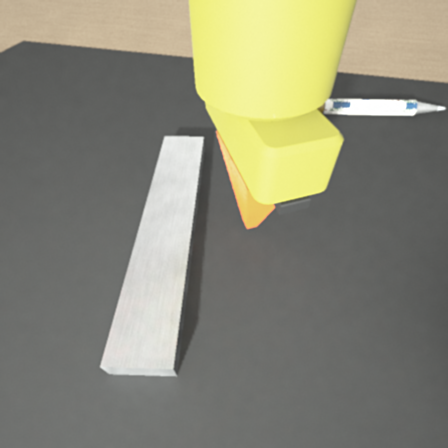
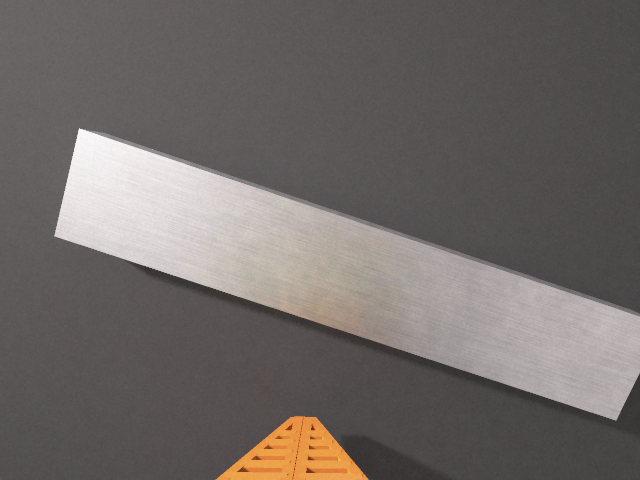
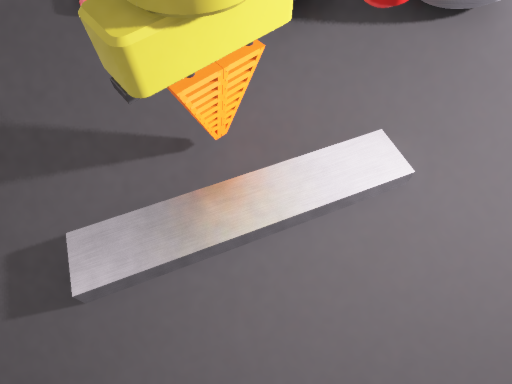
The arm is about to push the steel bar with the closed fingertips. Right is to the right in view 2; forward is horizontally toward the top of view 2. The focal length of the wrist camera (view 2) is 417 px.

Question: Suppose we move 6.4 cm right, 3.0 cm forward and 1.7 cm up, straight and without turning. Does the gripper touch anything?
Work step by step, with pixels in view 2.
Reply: Path of the gripper's tip: (303, 425) to (515, 369)
Height above the table: 0.9 cm to 2.6 cm
Nothing is in the way.
Answer: No
